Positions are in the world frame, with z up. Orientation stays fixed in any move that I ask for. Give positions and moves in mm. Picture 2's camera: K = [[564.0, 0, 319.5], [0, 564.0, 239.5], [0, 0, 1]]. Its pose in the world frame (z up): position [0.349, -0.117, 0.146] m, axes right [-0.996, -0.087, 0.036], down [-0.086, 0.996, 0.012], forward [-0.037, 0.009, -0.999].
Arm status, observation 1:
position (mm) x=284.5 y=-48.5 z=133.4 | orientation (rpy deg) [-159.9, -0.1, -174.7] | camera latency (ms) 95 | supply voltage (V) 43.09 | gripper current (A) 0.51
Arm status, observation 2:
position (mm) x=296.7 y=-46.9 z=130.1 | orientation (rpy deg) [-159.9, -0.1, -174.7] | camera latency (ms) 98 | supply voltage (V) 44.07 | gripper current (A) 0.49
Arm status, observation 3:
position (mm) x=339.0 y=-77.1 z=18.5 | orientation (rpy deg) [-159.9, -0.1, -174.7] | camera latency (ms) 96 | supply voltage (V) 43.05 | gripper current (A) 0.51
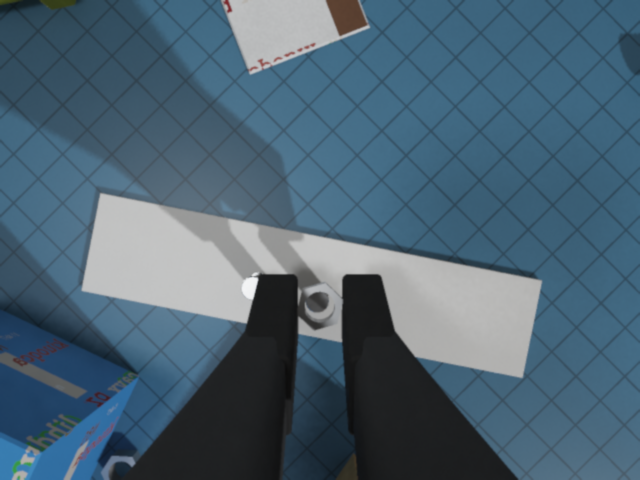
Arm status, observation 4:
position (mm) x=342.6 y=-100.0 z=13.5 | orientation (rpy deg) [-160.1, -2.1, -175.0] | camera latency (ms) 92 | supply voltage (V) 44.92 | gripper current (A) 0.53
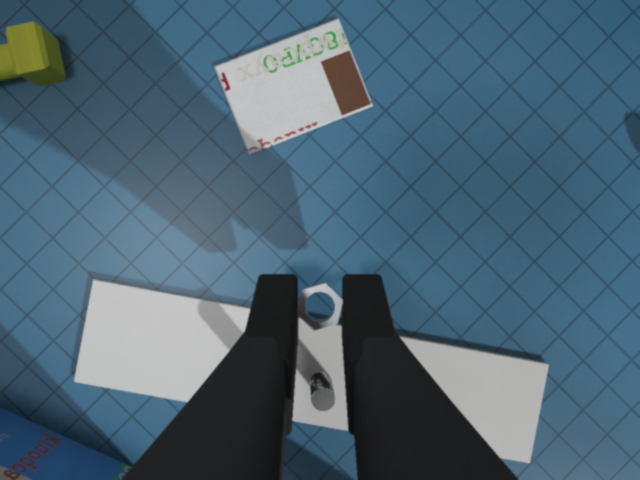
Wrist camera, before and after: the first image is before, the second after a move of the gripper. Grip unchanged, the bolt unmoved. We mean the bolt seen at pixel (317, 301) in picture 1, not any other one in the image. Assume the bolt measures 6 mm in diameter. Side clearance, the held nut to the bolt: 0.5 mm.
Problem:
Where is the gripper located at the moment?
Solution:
x=342.6 y=-100.0 z=13.5
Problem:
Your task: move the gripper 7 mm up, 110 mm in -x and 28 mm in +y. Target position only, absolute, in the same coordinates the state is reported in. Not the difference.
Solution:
x=232.6 y=-72.0 z=20.5
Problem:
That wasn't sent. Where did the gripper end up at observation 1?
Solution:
x=284.5 y=-48.5 z=133.4
